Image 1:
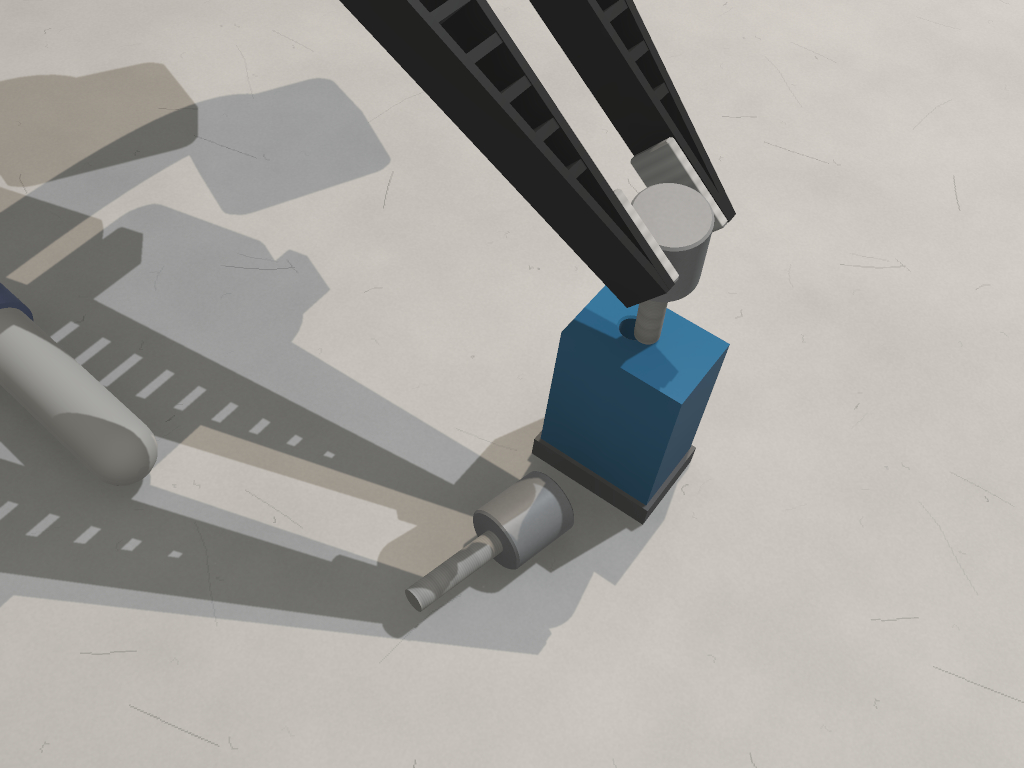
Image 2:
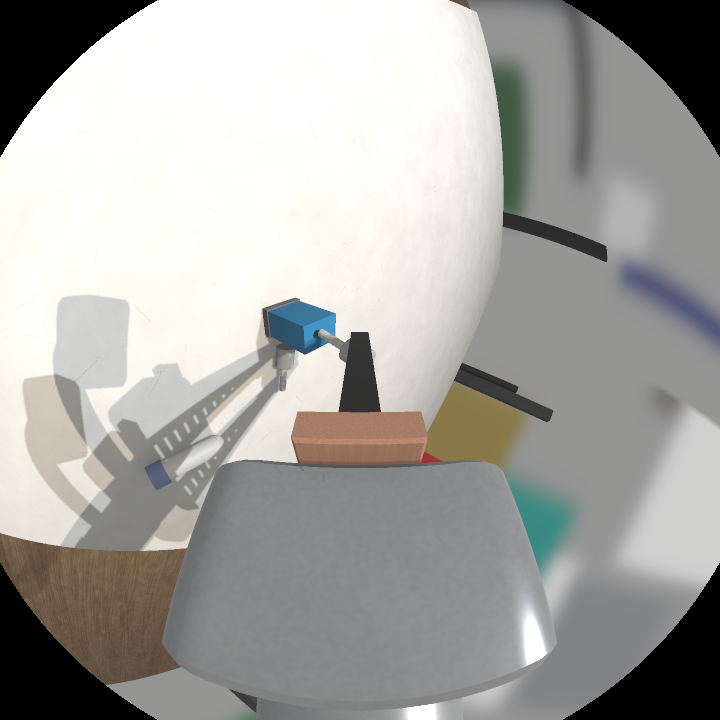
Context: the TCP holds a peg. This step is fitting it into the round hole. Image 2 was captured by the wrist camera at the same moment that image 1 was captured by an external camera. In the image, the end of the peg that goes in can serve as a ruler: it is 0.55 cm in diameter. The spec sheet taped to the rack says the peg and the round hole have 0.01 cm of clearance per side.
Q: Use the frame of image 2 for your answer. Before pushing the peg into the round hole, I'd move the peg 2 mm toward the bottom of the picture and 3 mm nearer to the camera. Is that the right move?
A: Not yet. Swing the peg's tail end 7 degrees toward the top of the picture and 6 degrees nearer to the camera, pivoting on its tip. Then make that move, and slide it straight in.
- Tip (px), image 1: (647, 333)
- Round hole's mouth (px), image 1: (633, 327)
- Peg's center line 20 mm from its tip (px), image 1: (658, 277)
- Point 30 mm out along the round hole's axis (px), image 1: (660, 225)
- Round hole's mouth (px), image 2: (316, 334)
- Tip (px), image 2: (321, 332)
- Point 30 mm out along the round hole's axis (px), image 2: (352, 350)
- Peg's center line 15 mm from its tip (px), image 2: (337, 343)
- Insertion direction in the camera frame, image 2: [-0.79, -0.36, 0.49]
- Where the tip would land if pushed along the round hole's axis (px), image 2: (320, 332)
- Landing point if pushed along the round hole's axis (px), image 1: (646, 334)
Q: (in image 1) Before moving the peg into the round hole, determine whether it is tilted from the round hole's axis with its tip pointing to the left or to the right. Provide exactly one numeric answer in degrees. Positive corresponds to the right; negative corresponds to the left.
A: 2
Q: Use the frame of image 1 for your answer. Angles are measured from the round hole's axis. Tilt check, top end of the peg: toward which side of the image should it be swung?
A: Right
